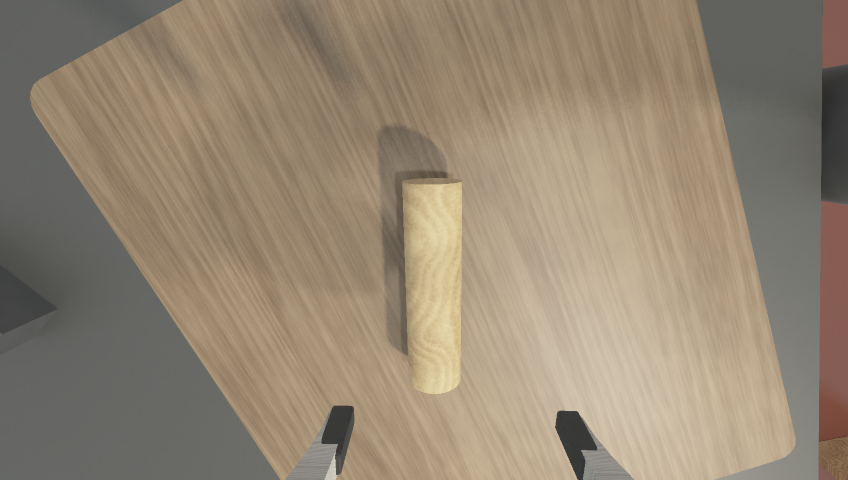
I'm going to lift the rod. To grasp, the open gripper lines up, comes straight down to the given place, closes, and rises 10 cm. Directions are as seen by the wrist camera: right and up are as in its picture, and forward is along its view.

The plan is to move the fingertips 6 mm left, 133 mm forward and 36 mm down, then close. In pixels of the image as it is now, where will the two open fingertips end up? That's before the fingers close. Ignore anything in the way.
[381, 376] and [479, 379]

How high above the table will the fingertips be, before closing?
8 mm

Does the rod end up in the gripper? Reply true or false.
false
